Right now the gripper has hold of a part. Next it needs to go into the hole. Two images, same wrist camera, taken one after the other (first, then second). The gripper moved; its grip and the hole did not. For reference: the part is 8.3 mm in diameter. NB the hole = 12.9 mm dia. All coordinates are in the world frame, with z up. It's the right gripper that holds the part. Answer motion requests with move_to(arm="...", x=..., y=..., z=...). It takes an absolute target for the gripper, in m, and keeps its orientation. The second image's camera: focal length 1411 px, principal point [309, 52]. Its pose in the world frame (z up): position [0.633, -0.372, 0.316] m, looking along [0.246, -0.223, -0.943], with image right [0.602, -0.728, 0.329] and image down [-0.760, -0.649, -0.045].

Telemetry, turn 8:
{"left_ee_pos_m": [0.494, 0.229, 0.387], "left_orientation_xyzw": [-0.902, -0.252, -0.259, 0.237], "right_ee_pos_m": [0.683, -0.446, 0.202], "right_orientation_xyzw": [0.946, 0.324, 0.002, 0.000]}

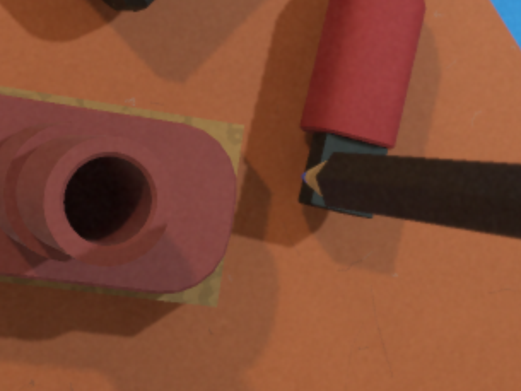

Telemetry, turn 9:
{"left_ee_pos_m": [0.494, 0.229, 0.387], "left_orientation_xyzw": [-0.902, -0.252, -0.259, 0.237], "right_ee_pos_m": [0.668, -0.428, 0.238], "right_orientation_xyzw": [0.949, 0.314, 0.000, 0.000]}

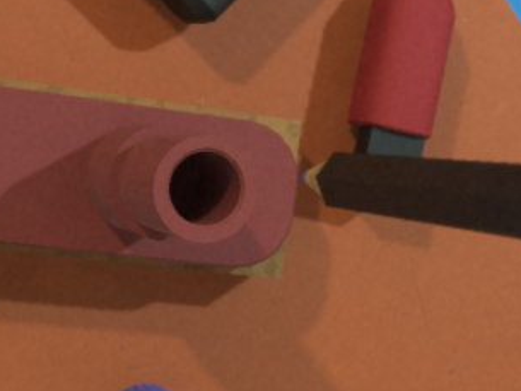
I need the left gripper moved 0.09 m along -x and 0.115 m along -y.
move_to(arm="left", x=0.404, y=0.114, z=0.387)
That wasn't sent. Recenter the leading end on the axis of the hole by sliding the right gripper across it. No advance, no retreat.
move_to(arm="right", x=0.664, y=-0.429, z=0.238)
